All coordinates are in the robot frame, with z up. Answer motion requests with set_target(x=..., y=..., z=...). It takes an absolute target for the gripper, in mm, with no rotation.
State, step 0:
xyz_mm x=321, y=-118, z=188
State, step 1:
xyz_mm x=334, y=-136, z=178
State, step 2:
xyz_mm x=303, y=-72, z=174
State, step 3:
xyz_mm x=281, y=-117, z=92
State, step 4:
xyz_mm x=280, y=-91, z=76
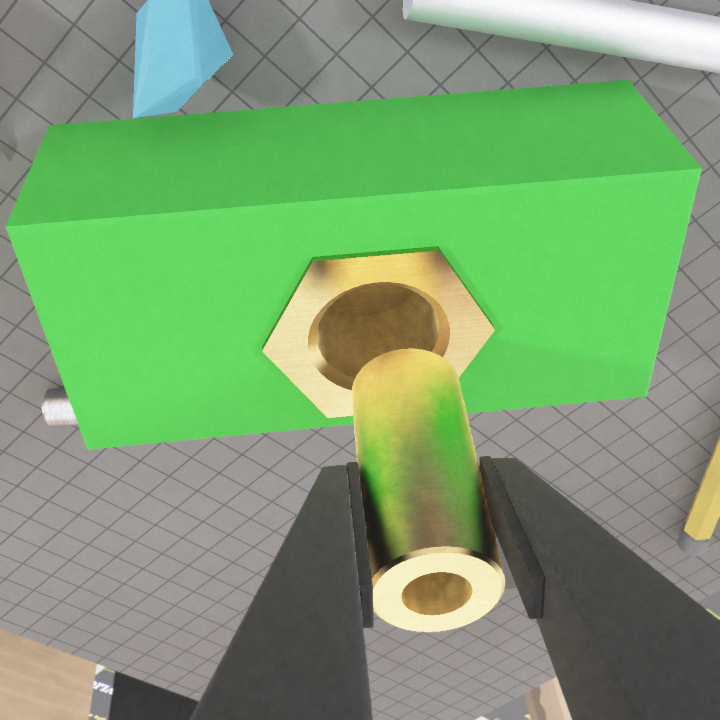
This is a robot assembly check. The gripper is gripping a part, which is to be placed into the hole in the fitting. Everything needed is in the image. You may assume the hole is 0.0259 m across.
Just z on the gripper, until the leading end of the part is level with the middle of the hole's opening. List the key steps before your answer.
Now at x=280, y=-91, z=76
Move by x=0, y=0, z=-8
x: 280 + 0 = 280
y: -91 + 0 = -91
z: 76 - 8 = 68
Final answer: set_target(x=280, y=-91, z=68)
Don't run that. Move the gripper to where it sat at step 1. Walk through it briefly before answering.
Now at x=280, y=-91, z=76
Move by x=54, y=-45, z=102
x: 280 + 54 = 334
y: -91 - 45 = -136
z: 76 + 102 = 178
Final answer: set_target(x=334, y=-136, z=178)
